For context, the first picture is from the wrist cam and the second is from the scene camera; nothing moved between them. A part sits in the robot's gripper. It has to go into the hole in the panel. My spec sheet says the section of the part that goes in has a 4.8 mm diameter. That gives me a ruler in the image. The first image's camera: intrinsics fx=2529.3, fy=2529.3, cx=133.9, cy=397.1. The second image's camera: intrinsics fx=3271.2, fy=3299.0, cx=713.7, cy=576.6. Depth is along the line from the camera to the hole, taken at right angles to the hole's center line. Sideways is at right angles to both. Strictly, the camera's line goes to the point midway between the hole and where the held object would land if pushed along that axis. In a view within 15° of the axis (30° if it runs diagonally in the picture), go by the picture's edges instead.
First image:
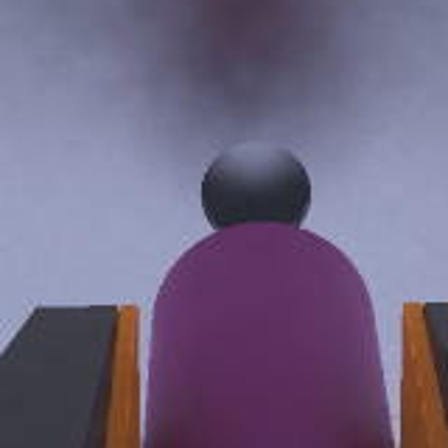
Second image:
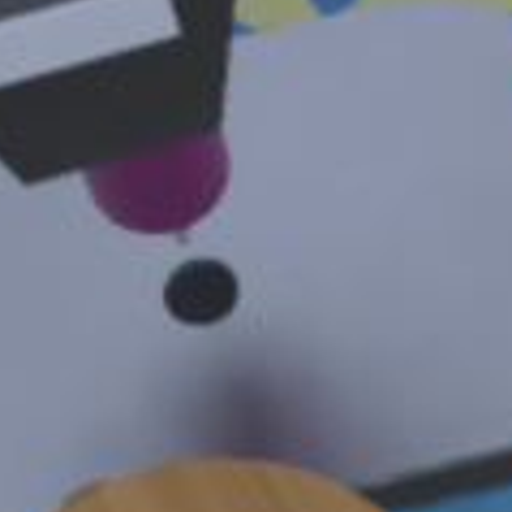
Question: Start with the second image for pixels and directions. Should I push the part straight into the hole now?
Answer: Yes. It's lined up and straight, so push it straight in.
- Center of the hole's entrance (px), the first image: (256, 194)
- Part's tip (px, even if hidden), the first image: (259, 246)
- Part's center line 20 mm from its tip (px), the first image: (264, 361)
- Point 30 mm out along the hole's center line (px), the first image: (266, 355)
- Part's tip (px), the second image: (184, 241)
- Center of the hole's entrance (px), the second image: (201, 291)
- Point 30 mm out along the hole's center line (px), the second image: (148, 143)
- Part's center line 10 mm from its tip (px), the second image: (166, 192)
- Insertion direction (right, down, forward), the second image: [0.02, 0.37, 0.93]
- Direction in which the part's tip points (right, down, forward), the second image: [0.01, 0.36, 0.93]
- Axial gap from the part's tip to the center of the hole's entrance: 11 mm
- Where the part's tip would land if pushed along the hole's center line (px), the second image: (202, 291)
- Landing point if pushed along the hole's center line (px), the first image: (256, 195)
